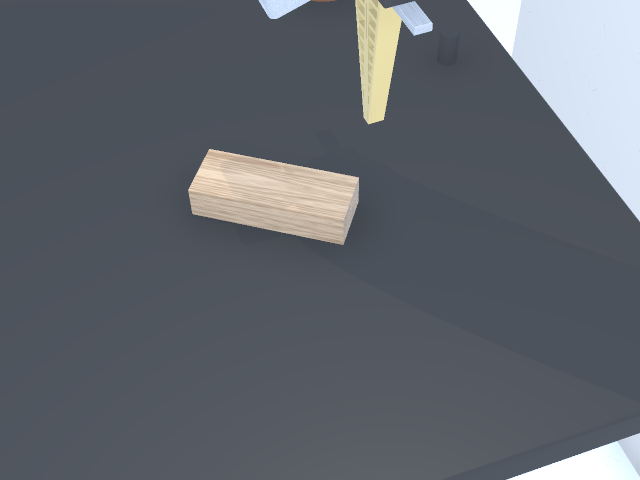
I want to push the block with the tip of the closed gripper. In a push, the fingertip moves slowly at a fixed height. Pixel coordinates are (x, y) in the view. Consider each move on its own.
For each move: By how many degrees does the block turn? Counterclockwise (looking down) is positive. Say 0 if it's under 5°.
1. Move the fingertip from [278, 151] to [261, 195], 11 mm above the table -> 24
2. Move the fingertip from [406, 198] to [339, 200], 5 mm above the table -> 0
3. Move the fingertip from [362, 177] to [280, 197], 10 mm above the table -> -21
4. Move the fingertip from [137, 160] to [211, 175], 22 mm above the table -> 0
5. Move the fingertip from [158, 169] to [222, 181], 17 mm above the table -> 0
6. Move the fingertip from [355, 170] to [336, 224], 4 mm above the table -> -28
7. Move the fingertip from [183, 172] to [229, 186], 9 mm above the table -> 0
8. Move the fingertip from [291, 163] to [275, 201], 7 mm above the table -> 0
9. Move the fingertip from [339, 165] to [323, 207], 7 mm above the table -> -21
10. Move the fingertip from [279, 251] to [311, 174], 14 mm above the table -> 46
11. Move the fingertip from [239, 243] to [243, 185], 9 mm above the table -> -33
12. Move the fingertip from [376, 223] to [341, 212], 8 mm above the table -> 0
